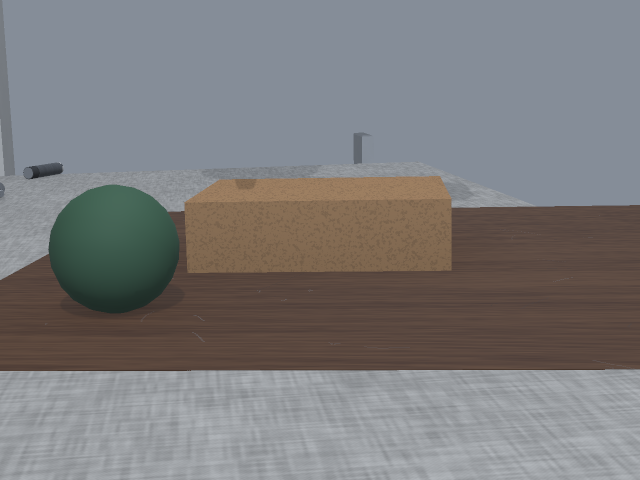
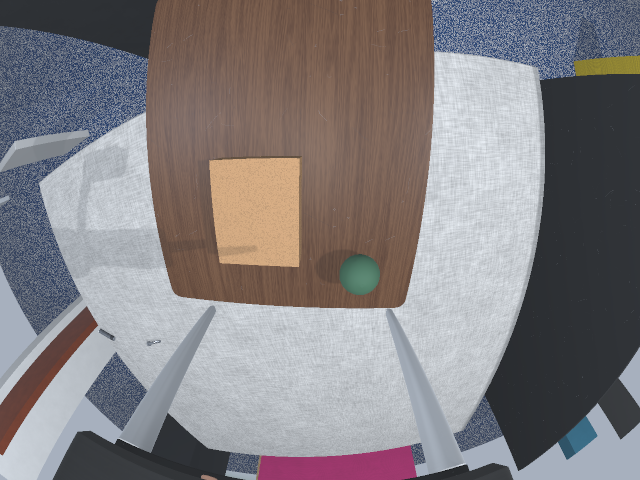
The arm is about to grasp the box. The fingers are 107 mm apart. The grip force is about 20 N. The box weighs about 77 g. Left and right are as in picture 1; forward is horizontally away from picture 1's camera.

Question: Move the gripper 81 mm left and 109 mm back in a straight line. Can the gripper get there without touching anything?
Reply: Yes.
